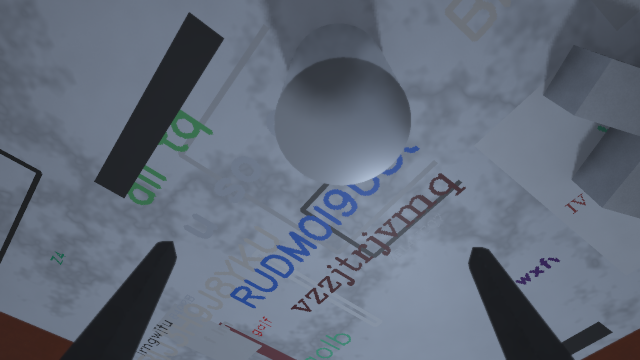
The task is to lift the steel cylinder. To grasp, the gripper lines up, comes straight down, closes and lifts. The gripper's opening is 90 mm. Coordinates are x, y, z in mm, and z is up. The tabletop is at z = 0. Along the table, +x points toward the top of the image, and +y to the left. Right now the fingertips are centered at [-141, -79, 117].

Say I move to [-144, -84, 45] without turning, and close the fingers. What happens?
It slips out as the fingers close.

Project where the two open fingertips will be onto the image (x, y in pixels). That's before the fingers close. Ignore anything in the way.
[239, 153] and [429, 156]

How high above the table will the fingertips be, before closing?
45 mm
